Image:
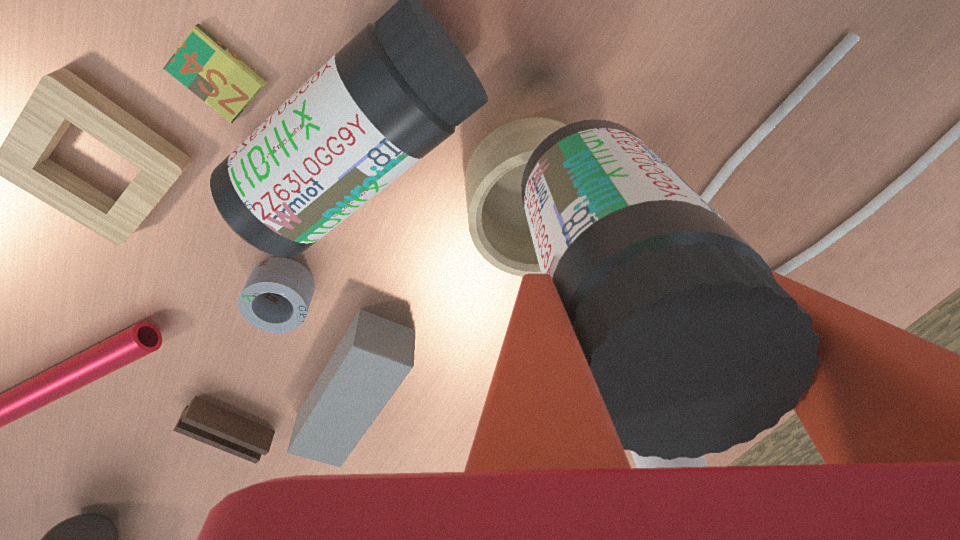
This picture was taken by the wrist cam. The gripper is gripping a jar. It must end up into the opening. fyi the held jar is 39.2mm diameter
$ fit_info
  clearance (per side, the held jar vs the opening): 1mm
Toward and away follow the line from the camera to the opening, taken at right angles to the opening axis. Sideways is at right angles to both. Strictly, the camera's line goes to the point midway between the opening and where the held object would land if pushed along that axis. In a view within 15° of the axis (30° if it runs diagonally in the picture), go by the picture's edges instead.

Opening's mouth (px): [541, 218]
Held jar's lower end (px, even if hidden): [585, 183]
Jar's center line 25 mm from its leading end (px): [605, 218]
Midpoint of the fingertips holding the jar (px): [644, 291]
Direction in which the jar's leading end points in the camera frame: [-0.02, -0.51, 0.86]

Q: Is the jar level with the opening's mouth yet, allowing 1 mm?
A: No
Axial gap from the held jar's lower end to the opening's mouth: 12.4 mm
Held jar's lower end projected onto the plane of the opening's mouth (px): [576, 165]

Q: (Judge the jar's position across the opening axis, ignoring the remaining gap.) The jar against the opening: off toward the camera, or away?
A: toward the camera

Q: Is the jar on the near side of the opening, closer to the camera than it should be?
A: Yes

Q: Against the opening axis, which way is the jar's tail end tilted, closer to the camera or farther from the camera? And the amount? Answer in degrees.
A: 5.5 degrees closer
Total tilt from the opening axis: 5.5 degrees
